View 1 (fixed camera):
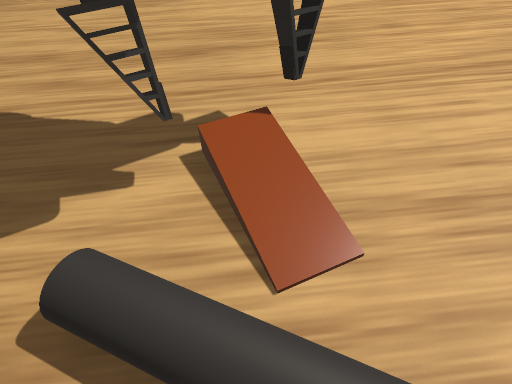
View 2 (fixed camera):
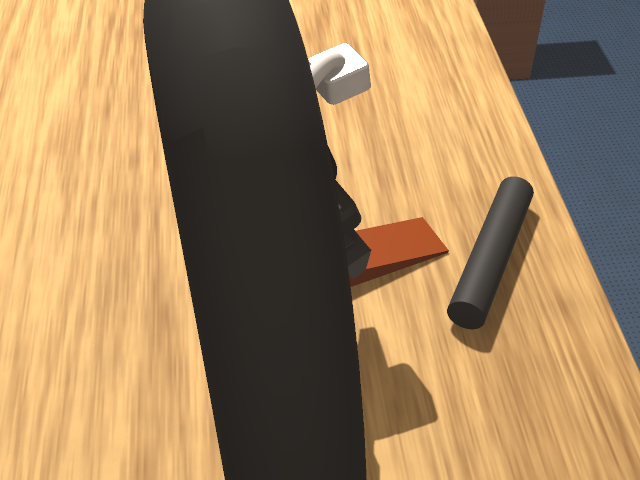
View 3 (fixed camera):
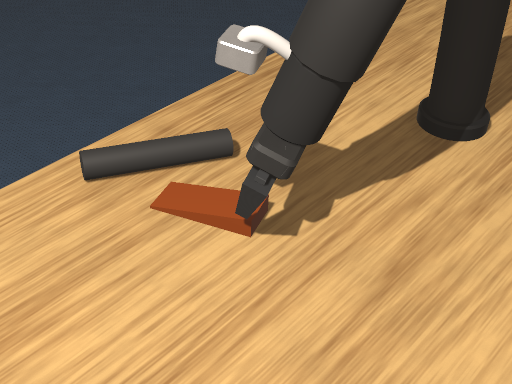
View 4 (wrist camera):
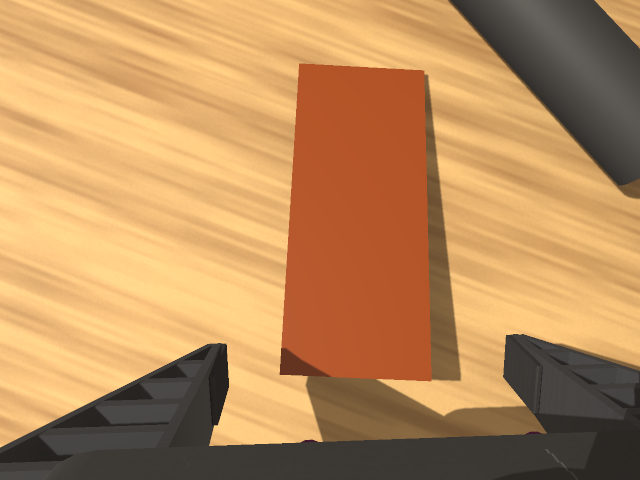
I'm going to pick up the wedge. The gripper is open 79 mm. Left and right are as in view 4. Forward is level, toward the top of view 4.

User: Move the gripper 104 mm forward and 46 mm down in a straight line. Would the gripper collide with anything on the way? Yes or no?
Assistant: Yes
